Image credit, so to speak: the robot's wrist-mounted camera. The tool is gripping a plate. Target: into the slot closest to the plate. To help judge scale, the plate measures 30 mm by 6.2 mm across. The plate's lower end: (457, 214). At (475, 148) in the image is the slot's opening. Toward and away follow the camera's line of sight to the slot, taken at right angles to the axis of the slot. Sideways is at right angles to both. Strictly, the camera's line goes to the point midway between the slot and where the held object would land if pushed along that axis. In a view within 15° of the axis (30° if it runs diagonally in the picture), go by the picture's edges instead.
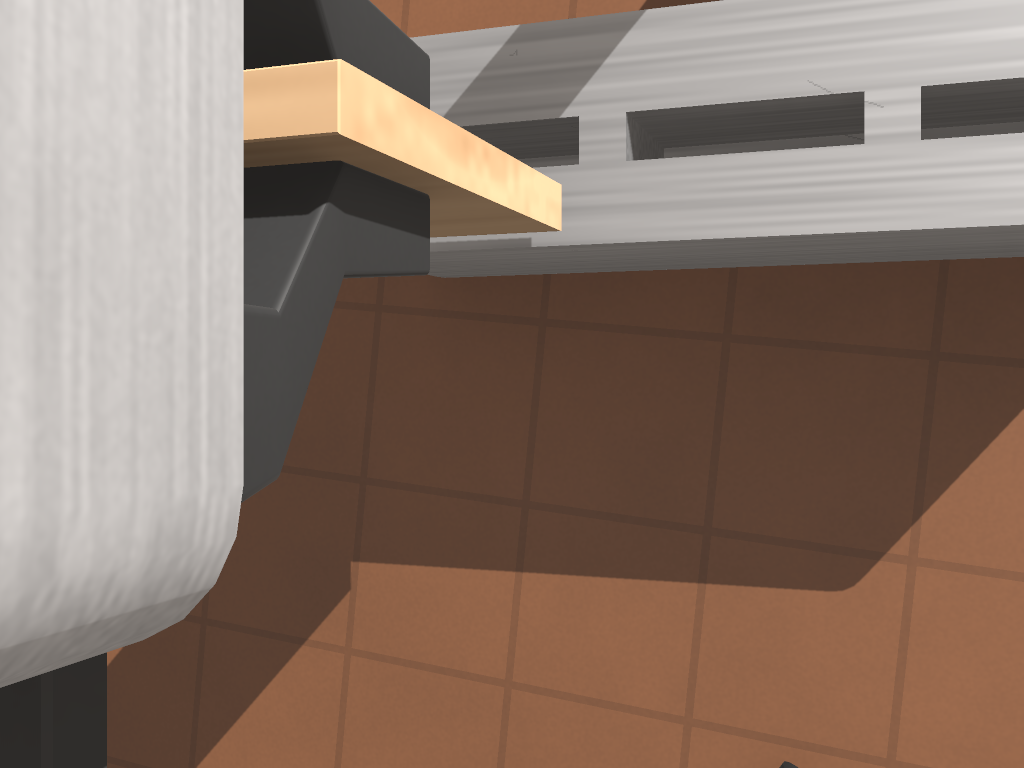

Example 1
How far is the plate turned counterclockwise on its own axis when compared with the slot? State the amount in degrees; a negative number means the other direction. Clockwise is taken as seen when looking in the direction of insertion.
0
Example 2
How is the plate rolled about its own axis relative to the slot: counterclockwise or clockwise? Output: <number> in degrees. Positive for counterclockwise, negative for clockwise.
0
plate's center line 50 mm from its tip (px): (251, 136)
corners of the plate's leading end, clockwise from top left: (360, 198), (561, 184), (561, 231), (360, 241)
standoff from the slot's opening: 0.0042 m
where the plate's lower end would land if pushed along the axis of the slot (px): (469, 218)
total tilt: 0 degrees
